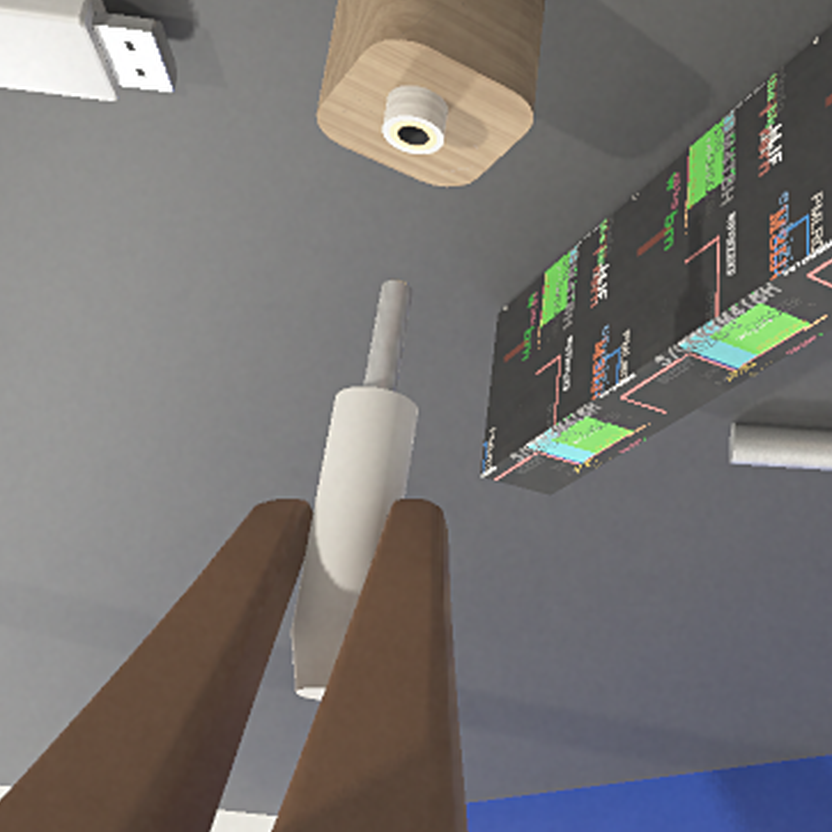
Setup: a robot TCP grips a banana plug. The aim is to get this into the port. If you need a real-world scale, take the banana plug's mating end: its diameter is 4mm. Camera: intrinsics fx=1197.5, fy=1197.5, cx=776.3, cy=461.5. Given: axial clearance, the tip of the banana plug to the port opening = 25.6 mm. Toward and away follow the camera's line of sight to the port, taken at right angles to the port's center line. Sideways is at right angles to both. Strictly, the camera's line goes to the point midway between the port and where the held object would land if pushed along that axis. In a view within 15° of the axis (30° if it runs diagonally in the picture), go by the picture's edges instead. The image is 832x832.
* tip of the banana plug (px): (398, 284)
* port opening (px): (413, 135)
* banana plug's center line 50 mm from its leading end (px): (334, 648)
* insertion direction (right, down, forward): [0.00, -0.92, 0.40]
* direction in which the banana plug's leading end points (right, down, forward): [0.02, -0.92, 0.40]
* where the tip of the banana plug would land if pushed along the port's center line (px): (420, 131)
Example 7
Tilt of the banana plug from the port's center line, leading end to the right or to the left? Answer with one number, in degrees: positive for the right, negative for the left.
1
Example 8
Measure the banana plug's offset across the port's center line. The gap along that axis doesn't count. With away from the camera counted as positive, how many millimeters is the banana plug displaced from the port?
-1 mm
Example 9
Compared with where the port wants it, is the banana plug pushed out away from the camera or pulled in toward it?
Pulled in
